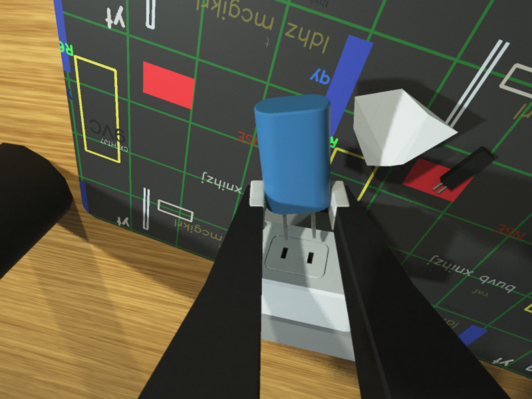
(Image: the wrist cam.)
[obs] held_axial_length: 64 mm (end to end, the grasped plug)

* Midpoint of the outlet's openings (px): [297, 255]
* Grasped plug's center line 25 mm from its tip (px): [297, 190]

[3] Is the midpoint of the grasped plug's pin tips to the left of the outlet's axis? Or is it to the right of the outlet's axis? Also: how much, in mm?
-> 0.6 mm right
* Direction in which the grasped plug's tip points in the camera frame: [0.10, 0.82, 0.56]
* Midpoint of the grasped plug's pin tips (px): [300, 235]
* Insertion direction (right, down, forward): [0.01, 0.78, 0.63]

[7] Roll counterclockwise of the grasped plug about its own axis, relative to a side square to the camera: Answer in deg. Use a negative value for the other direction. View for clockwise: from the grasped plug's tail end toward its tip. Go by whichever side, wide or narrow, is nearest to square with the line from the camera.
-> 1.3

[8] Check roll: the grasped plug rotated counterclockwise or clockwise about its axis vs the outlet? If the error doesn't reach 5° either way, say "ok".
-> Counterclockwise

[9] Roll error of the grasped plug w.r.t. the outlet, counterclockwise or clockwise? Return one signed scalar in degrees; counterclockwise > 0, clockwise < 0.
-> 14.0

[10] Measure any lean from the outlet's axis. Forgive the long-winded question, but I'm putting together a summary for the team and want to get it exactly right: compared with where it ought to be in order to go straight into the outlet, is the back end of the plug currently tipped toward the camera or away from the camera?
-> Away

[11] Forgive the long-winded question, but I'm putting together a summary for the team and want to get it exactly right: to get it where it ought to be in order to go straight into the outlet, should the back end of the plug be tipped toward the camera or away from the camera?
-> Toward

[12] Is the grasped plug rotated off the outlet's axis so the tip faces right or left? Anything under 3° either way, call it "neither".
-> Right

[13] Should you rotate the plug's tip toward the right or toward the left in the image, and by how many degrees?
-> Toward the left, 5.8°
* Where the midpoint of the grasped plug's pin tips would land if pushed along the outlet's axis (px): [298, 253]
